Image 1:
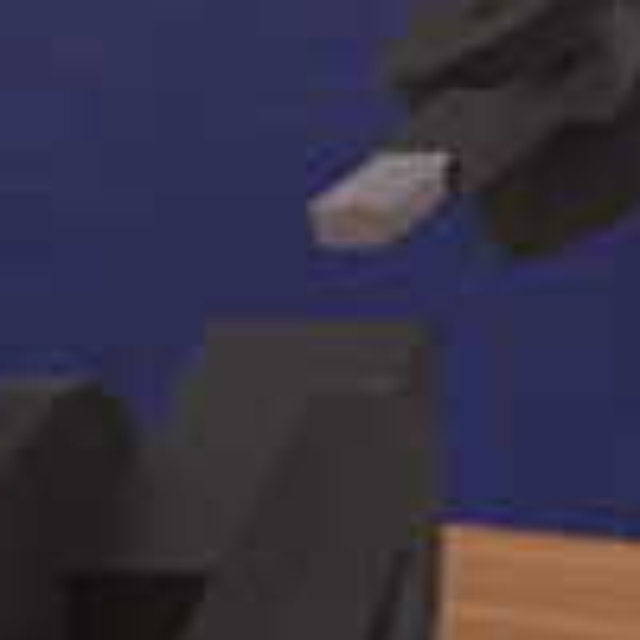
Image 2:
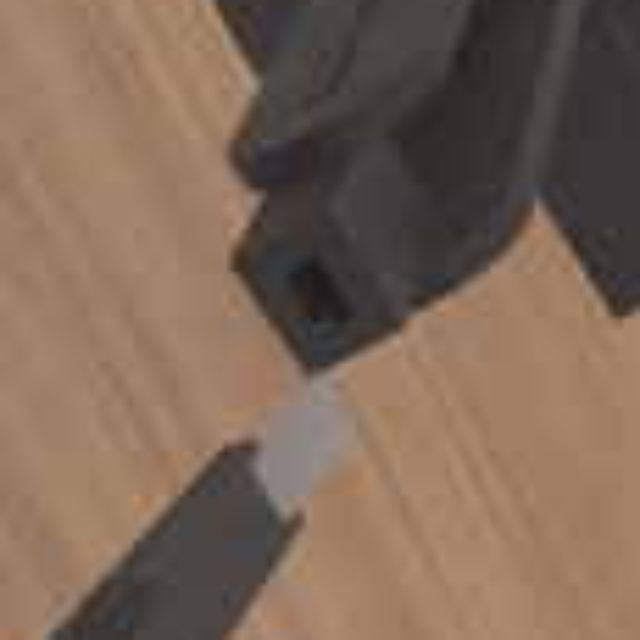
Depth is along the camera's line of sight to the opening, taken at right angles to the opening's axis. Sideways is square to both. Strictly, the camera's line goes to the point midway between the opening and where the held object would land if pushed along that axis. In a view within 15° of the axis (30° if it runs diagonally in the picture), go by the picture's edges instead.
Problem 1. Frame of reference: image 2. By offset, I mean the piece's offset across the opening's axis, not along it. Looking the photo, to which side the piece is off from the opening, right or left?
Right
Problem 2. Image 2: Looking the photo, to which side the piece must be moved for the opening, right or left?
Left
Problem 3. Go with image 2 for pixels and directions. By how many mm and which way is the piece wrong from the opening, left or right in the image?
3 mm right
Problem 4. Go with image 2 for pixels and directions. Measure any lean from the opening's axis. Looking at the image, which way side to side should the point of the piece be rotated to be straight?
Left
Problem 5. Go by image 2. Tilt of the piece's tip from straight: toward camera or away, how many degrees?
Toward, 5.9°
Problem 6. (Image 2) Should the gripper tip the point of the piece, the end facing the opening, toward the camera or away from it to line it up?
Away from it
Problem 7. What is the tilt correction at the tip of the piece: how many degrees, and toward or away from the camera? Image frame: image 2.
5.9° away from the camera
